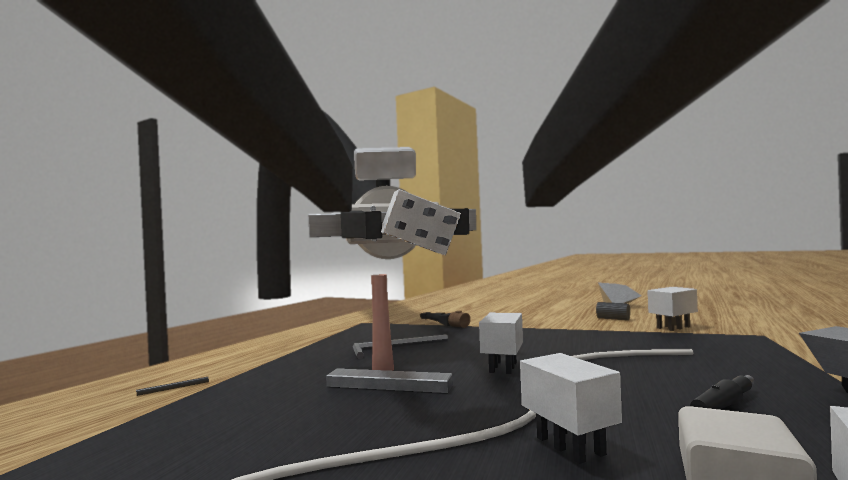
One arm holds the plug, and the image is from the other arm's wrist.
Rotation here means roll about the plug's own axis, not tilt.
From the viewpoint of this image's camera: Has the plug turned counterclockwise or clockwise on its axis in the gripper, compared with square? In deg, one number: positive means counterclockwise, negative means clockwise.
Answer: -22.6

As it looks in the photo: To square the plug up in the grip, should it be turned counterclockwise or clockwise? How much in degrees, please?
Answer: counterclockwise, 22.6°

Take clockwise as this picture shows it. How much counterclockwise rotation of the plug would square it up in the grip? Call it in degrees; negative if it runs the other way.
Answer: 22.6

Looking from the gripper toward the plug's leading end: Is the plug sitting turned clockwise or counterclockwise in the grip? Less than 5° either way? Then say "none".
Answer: counterclockwise
